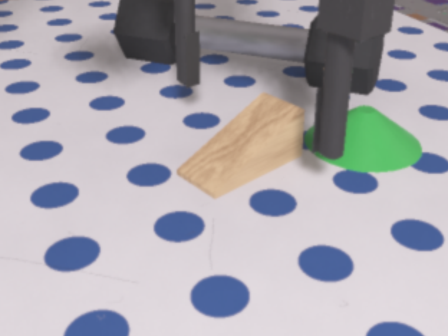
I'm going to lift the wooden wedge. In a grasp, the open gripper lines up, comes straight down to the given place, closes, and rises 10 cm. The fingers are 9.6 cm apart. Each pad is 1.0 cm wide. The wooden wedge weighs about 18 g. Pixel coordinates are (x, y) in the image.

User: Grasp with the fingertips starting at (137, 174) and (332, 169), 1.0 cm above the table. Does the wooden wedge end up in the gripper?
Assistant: No.
